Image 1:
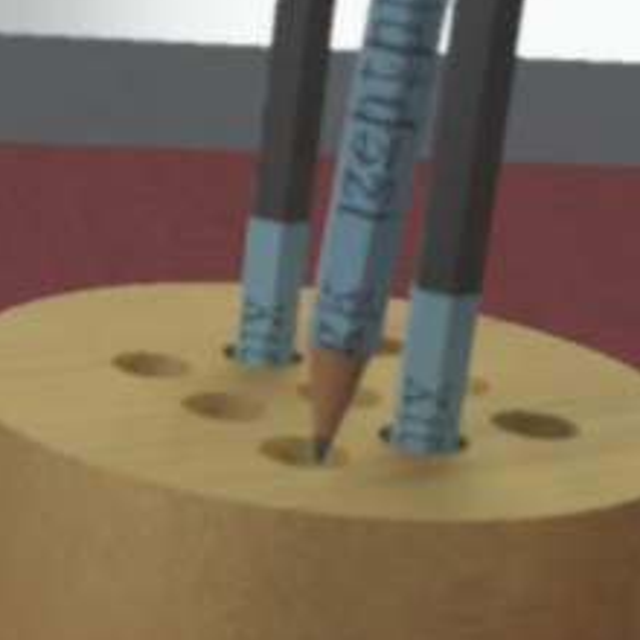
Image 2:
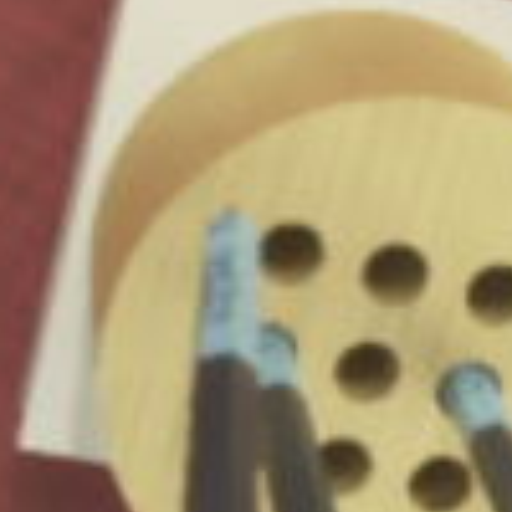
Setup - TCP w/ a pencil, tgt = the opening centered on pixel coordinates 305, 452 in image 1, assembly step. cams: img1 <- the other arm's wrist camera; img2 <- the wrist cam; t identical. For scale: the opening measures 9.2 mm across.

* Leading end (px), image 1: (318, 462)
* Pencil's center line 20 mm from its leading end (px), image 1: (357, 261)
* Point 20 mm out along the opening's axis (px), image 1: (331, 254)
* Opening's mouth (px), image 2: (291, 254)
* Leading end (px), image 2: (231, 206)
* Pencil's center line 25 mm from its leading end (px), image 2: (228, 273)
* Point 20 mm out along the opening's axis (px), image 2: (310, 315)
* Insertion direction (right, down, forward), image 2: [-0.10, -0.30, 0.95]
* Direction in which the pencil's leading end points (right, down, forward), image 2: [0.00, -0.26, 0.97]
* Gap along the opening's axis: 3 mm
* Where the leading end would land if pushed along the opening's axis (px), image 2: (229, 197)
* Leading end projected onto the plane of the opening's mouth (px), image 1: (314, 493)
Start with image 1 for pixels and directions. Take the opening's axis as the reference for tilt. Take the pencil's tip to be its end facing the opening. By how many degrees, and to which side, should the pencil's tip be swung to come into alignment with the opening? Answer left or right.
3 degrees, right
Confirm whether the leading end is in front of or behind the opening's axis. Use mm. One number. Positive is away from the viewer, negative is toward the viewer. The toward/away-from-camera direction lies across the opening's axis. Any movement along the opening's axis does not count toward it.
-11
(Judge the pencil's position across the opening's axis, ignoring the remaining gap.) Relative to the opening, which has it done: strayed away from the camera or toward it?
toward
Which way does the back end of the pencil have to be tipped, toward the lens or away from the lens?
Away from the lens
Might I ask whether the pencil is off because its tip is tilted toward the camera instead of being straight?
No
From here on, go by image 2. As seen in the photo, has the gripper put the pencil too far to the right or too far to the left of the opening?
It has put it too far to the left.
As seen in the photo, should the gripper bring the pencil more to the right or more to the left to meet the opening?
It should bring it more to the right.
